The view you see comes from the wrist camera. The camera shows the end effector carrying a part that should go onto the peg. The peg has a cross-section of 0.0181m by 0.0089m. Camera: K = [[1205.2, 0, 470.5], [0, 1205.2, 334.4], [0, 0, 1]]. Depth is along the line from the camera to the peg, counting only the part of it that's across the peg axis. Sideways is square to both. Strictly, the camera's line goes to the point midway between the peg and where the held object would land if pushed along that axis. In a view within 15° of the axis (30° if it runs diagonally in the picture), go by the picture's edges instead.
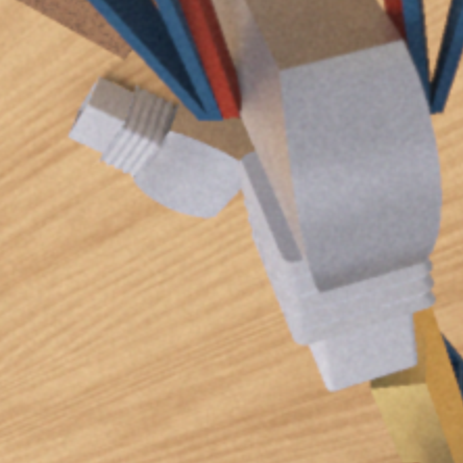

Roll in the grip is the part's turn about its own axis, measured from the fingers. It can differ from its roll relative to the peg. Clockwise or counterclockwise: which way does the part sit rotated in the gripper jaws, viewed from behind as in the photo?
Counterclockwise
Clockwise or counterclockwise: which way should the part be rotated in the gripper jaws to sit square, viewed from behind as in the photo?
Clockwise
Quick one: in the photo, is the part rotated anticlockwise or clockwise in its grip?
It's rotated anticlockwise in its grip.
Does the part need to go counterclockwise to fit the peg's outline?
No
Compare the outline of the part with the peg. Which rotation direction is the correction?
Clockwise
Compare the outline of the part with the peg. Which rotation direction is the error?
Counterclockwise
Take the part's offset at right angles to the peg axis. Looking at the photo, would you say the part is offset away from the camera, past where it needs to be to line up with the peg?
No
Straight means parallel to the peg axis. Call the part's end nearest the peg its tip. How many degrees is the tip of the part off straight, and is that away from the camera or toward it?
5°, toward the camera
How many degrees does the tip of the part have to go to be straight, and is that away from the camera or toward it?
5°, away from the camera
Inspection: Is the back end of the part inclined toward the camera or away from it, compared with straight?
The back end is inclined 5° away from the camera.
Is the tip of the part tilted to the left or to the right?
The tip is tilted to the left.
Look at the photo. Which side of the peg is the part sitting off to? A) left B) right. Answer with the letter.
A
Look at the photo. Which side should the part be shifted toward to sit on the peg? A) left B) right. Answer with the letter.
B
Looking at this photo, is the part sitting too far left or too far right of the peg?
It's sitting too far left.
